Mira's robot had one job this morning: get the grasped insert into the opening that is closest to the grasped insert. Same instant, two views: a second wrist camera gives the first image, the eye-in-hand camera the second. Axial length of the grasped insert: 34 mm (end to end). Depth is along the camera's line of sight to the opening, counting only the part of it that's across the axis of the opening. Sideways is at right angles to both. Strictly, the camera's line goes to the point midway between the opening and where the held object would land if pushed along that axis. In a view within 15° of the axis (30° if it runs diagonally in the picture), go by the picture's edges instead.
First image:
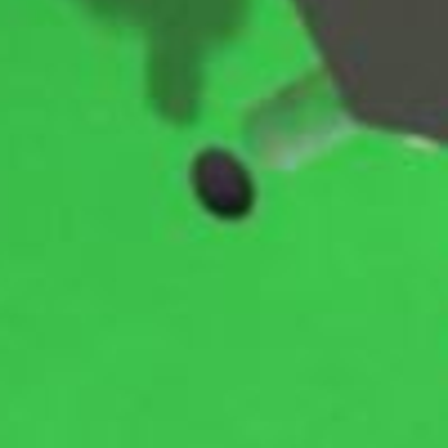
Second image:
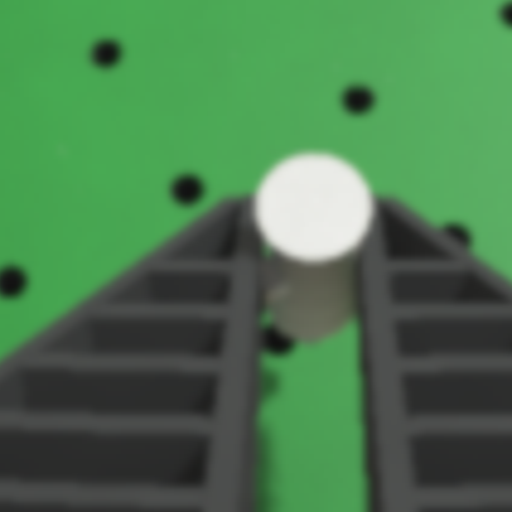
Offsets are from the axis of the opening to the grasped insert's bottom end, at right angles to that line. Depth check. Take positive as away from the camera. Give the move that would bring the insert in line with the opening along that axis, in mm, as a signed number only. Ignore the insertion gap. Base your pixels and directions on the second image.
+2

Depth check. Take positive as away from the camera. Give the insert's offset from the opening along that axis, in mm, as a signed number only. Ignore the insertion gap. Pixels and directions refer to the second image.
-2

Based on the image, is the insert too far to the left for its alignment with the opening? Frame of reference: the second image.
No

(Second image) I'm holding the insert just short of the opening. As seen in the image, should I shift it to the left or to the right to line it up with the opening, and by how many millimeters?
To the left, 4 mm

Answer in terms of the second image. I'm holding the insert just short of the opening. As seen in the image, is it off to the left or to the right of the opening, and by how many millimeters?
To the right, 4 mm
